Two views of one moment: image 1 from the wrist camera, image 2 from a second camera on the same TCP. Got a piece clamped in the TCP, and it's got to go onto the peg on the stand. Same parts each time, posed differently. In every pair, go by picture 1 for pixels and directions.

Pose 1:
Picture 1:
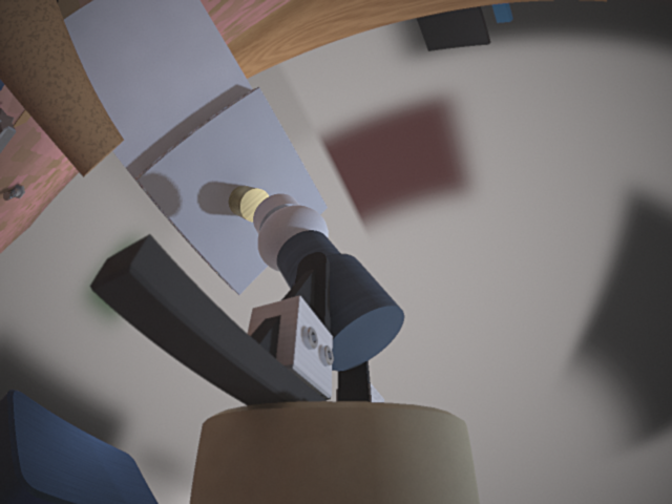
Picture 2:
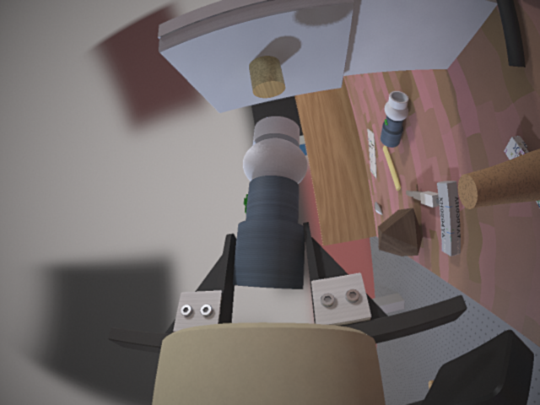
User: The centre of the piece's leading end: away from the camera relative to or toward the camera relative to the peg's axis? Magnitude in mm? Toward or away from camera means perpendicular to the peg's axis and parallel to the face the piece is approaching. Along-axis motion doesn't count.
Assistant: Toward, 1.2 mm
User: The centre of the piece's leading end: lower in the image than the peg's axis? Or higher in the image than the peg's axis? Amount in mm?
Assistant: Lower, 1.3 mm
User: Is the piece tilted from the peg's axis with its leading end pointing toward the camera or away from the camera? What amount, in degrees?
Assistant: Away, 0.9°
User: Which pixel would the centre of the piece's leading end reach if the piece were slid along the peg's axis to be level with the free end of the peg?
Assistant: (253, 207)
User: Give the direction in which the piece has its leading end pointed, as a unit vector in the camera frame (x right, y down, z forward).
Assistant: [-0.48, -0.57, 0.67]

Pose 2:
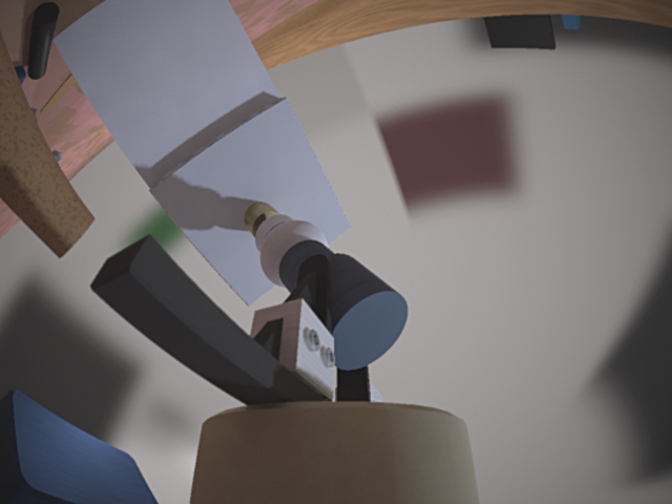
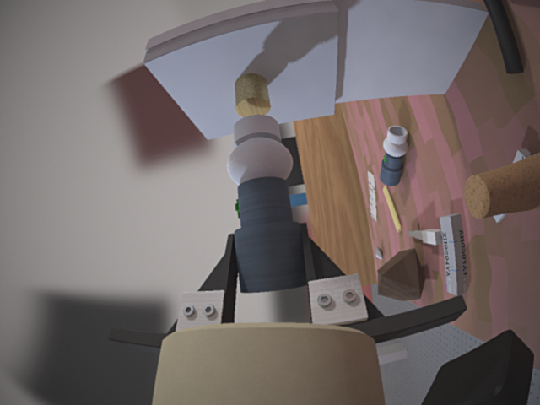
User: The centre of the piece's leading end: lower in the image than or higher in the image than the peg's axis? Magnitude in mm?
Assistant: 0.0 mm
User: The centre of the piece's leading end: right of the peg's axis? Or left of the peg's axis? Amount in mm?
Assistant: 0.0 mm
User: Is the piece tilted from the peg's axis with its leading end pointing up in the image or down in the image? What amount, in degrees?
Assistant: 0.0°
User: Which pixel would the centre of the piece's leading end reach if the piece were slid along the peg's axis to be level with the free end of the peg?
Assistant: (269, 228)
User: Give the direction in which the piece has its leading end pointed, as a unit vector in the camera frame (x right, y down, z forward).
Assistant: [-0.50, -0.41, 0.76]

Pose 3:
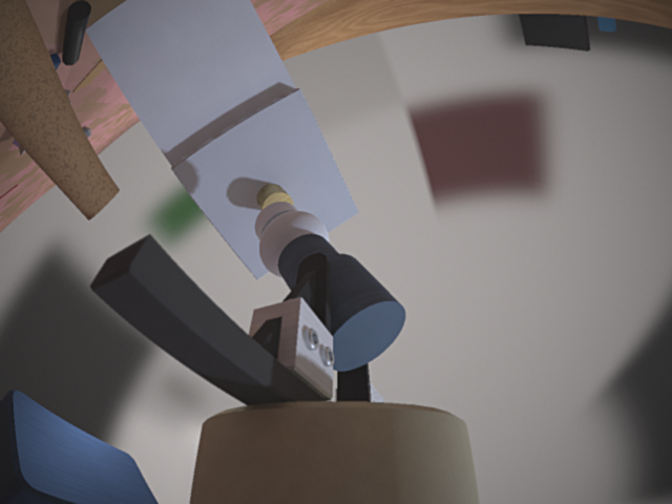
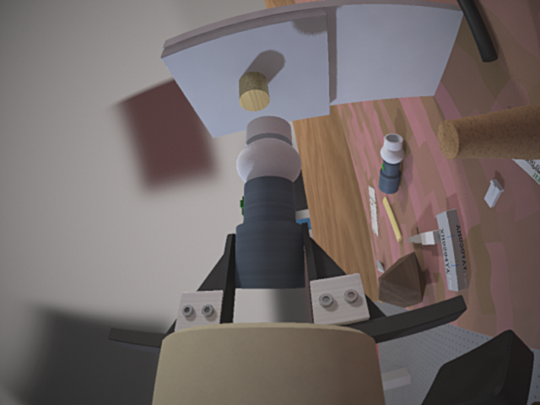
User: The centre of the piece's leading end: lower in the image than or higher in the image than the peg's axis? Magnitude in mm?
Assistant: Higher, 4.0 mm
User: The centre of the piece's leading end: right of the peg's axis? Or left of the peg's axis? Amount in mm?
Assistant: Left, 7.4 mm
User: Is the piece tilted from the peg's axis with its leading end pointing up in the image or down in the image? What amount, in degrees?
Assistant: Up, 4.1°
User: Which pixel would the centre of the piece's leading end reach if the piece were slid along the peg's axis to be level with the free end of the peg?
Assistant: (265, 203)
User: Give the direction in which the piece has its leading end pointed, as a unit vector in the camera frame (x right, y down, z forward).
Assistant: [-0.48, -0.52, 0.71]

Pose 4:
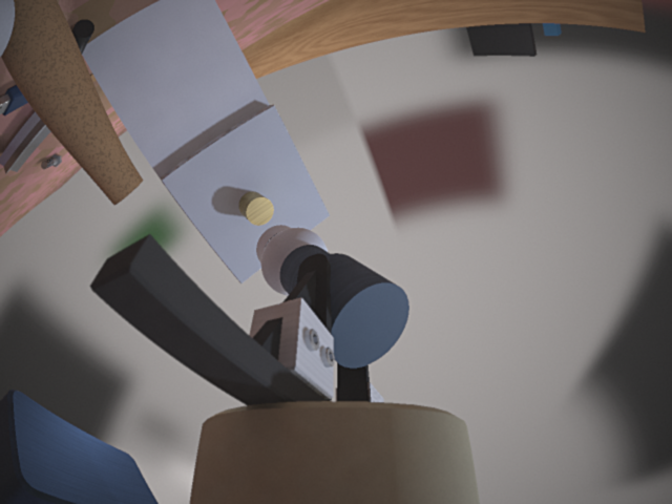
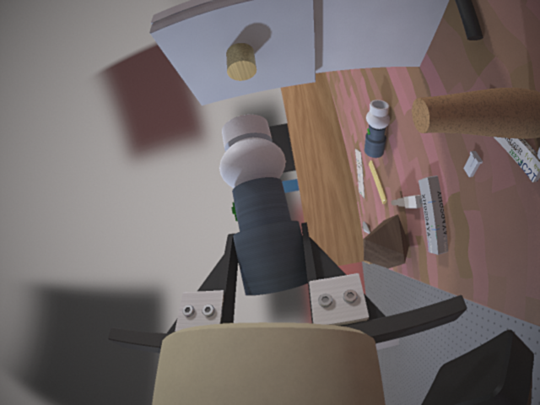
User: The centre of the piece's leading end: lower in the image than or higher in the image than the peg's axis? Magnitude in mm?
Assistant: Lower, 3.7 mm
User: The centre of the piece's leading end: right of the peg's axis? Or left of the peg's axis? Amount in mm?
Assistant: Left, 7.8 mm
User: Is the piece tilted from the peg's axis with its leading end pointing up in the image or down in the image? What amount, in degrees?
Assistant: Down, 4.4°
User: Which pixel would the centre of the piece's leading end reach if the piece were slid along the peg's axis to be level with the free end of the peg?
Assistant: (249, 219)
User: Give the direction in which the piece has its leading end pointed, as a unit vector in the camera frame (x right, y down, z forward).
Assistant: [-0.50, -0.32, 0.80]

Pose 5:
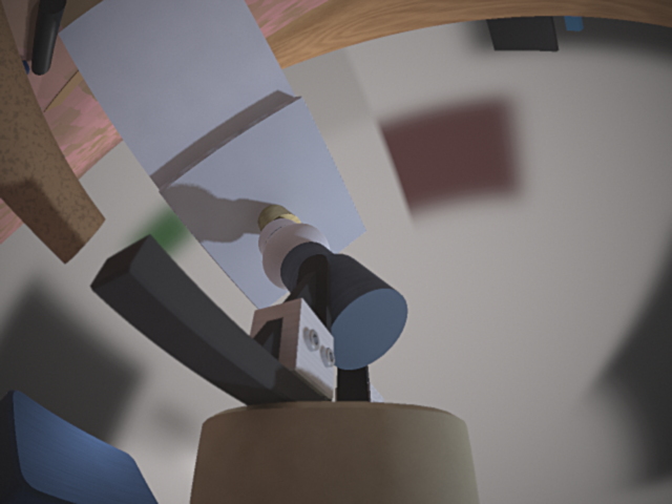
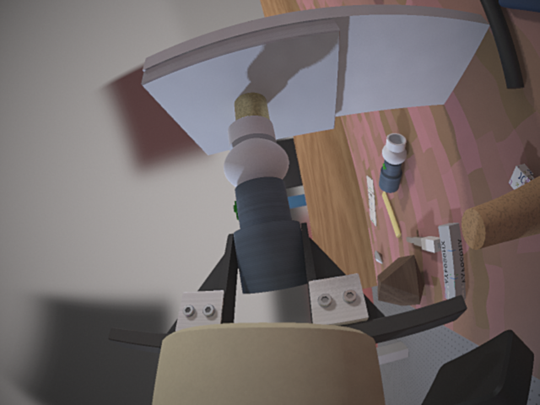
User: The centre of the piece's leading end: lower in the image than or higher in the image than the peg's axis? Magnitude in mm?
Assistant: Lower, 3.0 mm
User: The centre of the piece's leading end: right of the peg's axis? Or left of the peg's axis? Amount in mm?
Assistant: Left, 3.9 mm
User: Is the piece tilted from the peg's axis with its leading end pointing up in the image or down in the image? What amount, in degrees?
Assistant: Down, 1.5°
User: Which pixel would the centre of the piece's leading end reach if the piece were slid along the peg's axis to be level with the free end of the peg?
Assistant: (278, 238)
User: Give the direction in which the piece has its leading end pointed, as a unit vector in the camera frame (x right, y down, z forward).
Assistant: [-0.48, -0.38, 0.79]
